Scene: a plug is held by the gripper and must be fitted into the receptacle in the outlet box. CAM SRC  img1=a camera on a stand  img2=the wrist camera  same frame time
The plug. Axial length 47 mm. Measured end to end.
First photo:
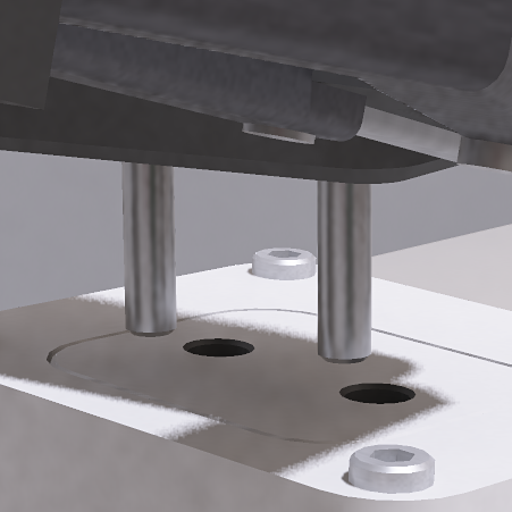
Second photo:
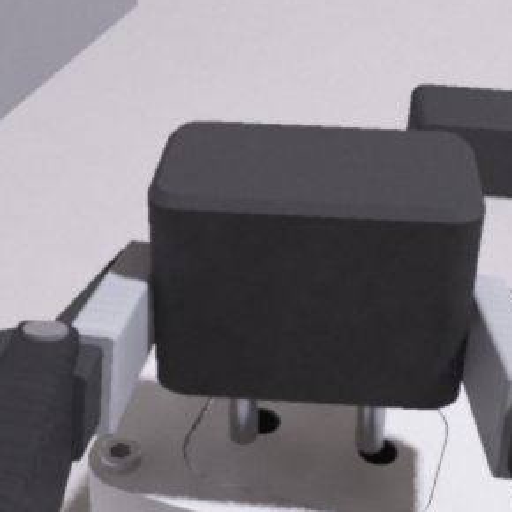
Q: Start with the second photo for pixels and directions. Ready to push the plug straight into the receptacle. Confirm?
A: No. Swing the plug's tail end 2 deg right, pivoting on its tip. Twist it 14 deg clockwise, as seen from its tail end. Move the plug 1.9 mm right and 4.8 mm away from the camera. Then slide it straight in.

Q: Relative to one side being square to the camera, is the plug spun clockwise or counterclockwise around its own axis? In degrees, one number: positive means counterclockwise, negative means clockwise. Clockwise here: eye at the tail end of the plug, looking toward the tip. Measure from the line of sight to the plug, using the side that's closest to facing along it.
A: -1
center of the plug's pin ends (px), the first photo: [245, 345]
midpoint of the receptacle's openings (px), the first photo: [295, 369]
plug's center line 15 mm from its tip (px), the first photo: [243, 165]
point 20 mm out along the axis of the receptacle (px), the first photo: [301, 134]
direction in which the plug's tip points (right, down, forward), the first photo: [0.00, 0.97, 0.26]
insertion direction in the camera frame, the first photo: [-0.03, 0.96, 0.29]
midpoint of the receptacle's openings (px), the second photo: [318, 435]
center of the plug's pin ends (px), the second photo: [305, 441]
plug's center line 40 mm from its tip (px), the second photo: [315, 208]
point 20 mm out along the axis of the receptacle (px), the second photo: [329, 332]
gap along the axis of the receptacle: 2.8 mm
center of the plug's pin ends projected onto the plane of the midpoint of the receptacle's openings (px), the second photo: [304, 455]
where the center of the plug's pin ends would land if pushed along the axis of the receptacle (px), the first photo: [245, 378]
